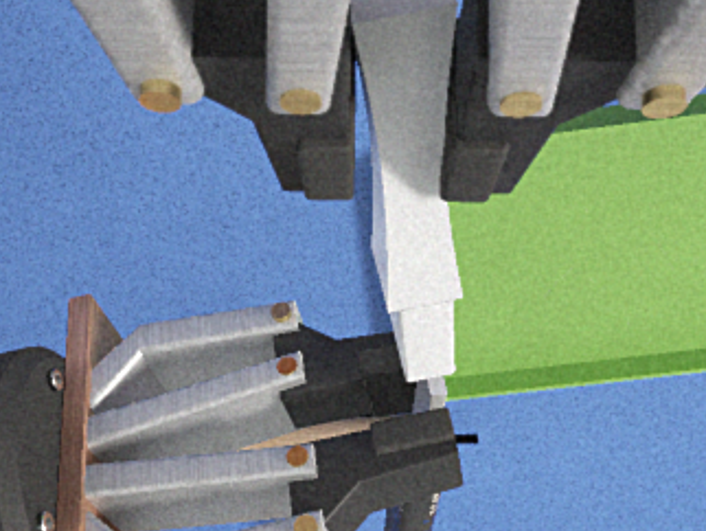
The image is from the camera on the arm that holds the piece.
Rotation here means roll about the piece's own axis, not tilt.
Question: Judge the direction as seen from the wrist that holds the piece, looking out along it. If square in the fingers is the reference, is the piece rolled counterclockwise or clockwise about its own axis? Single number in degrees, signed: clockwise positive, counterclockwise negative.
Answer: -10
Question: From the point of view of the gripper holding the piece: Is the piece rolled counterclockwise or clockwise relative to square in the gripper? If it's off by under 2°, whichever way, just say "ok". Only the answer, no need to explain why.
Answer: Counterclockwise
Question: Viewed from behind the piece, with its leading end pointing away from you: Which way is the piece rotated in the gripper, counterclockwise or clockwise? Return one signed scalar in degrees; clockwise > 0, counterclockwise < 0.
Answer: -10
